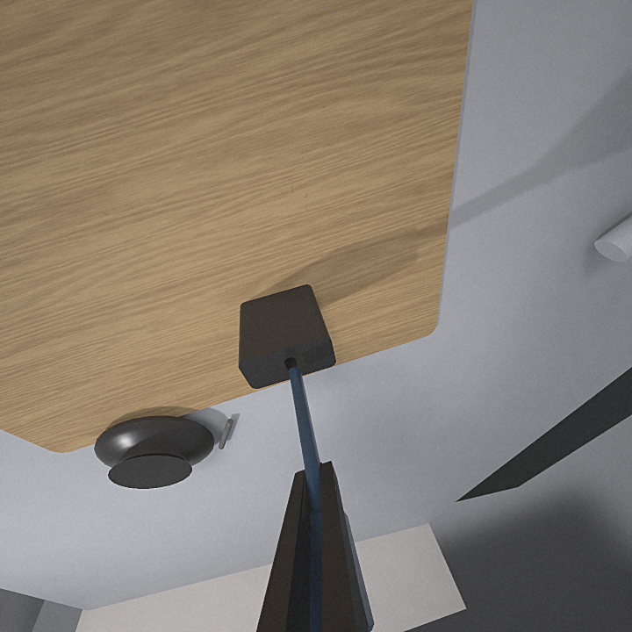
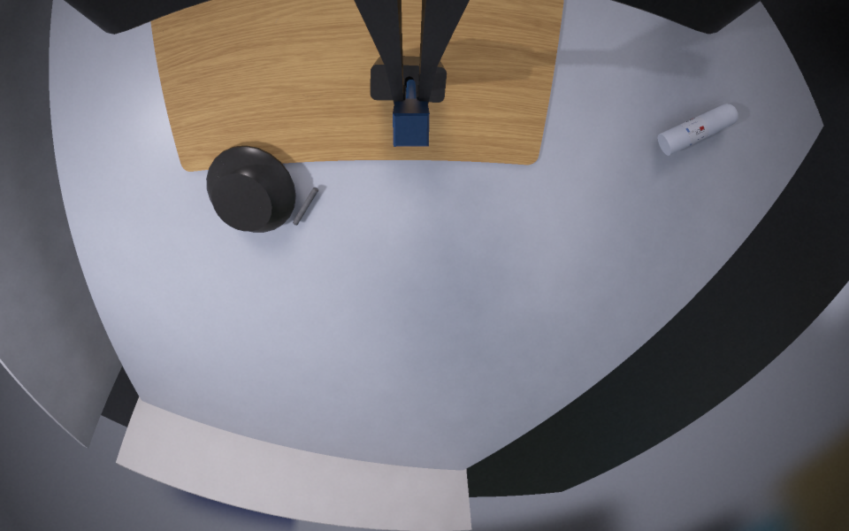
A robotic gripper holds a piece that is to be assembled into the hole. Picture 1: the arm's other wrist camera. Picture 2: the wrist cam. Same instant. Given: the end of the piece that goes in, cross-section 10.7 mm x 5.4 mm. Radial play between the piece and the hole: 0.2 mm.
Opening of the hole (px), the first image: (291, 364)
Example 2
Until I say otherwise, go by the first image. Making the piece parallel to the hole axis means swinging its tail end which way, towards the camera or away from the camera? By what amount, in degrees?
0°
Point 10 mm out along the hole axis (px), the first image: (294, 380)
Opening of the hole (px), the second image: (409, 84)
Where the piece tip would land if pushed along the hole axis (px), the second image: (411, 85)
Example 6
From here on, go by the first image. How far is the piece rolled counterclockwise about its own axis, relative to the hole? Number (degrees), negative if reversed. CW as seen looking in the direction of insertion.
3
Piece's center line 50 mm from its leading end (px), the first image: (315, 480)
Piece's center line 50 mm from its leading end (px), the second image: (411, 107)
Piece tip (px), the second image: (411, 87)
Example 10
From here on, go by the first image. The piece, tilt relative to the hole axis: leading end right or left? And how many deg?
0°
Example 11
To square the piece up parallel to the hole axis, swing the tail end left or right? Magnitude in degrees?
0°
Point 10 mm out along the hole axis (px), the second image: (409, 87)
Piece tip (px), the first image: (295, 373)
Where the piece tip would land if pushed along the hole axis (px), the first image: (293, 364)
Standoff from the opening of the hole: 6.1 mm
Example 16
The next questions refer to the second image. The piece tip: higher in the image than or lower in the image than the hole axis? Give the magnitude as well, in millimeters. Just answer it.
Lower, 0.5 mm
